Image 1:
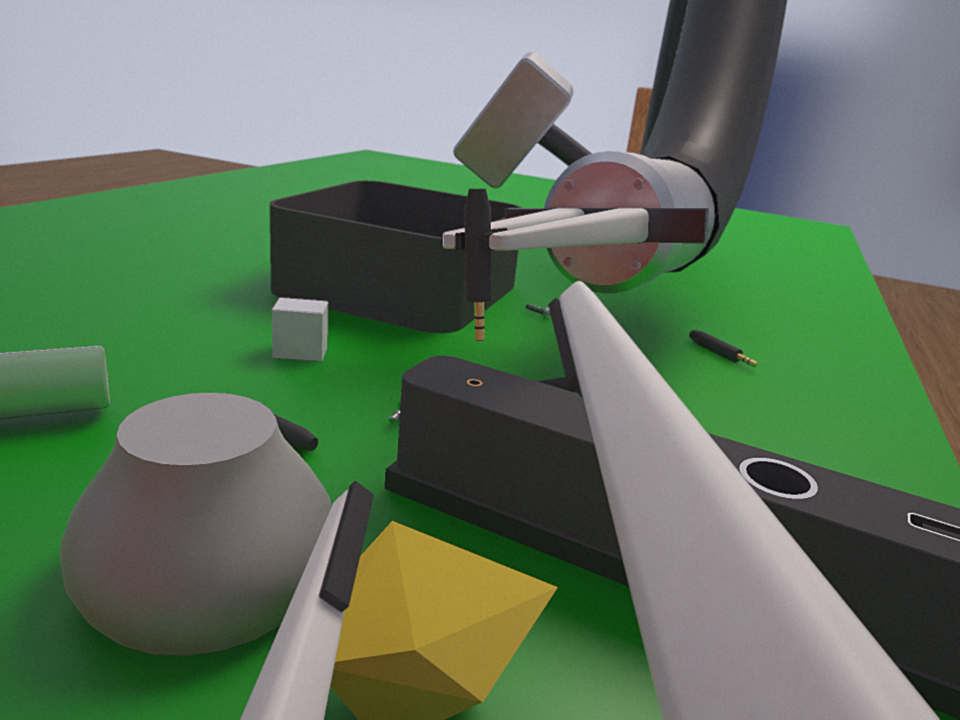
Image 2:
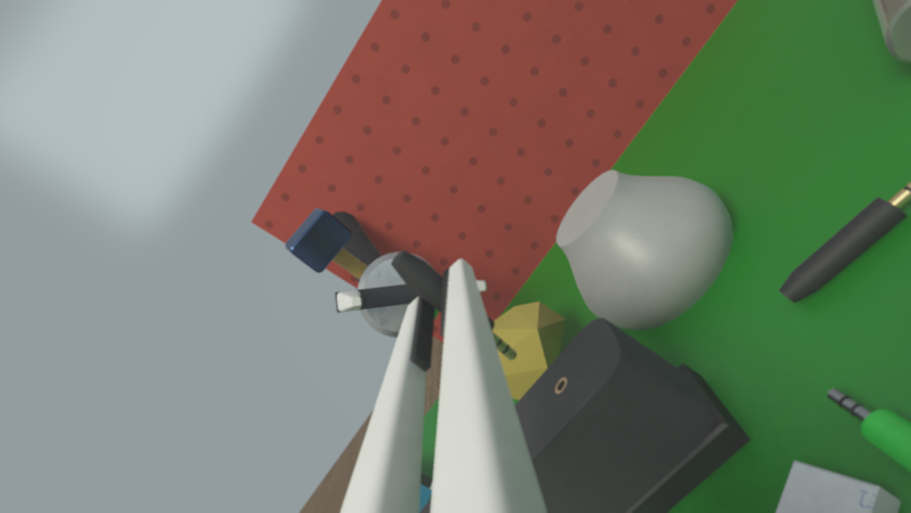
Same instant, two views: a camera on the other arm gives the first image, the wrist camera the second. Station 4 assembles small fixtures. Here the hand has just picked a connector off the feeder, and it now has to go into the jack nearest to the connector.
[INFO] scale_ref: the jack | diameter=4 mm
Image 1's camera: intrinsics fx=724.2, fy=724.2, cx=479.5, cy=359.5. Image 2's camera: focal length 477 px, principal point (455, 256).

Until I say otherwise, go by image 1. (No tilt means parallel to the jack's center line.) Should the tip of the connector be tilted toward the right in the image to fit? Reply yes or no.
no
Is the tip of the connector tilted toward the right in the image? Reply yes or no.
yes
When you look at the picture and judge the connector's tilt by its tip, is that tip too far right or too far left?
The tip is too far right.
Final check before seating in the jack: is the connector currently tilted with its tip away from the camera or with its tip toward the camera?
It is tilted with its tip 10° toward the camera.
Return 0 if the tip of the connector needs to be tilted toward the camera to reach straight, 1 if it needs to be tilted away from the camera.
1
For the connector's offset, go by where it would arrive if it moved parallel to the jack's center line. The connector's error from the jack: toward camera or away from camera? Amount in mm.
Toward camera, 3 mm.
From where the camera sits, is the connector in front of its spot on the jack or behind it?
in front
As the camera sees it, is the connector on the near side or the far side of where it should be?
the near side
